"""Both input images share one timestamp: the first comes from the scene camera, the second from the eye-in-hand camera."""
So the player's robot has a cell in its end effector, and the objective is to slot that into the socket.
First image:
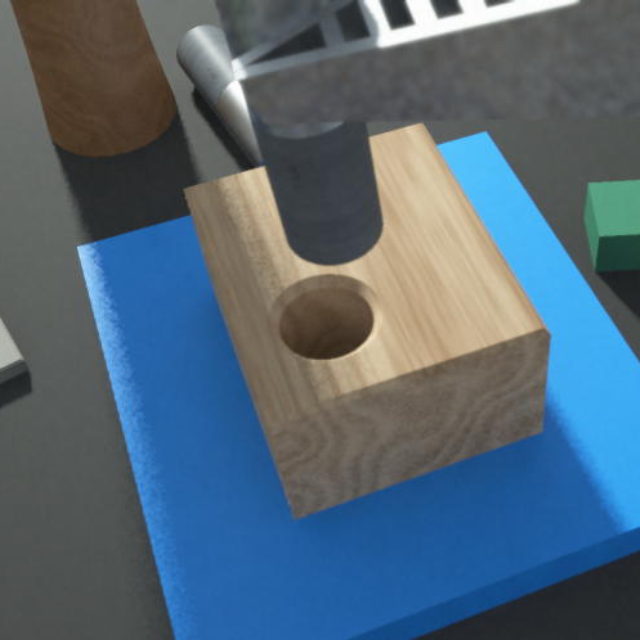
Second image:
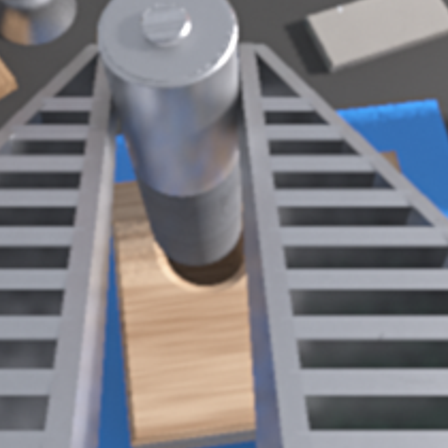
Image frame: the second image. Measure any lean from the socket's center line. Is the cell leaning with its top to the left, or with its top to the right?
Top to the left
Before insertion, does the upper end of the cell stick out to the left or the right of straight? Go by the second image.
left
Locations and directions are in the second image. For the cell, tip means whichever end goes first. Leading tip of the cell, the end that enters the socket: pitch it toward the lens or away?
Away
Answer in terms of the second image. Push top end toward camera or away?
toward
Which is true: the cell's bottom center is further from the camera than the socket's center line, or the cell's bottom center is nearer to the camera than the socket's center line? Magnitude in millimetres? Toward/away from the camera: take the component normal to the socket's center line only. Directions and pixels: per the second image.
Nearer, 4.6 mm
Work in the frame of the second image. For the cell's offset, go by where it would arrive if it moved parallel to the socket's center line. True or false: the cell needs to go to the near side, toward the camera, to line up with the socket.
False
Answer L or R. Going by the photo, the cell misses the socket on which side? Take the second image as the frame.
L
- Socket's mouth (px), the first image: (325, 316)
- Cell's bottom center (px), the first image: (334, 228)
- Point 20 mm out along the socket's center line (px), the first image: (313, 249)
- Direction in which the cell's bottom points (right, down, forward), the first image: [0.06, 0.54, 0.84]
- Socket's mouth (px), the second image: (205, 243)
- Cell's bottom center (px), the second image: (196, 222)
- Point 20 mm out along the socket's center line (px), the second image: (208, 214)
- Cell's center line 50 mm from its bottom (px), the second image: (175, 89)
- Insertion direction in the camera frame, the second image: [0.00, 0.47, 0.88]
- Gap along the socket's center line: 27.1 mm
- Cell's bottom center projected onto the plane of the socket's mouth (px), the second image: (193, 261)
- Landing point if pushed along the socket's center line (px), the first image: (348, 322)
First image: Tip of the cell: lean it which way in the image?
Left
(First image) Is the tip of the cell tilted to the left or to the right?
The tip is tilted to the right.
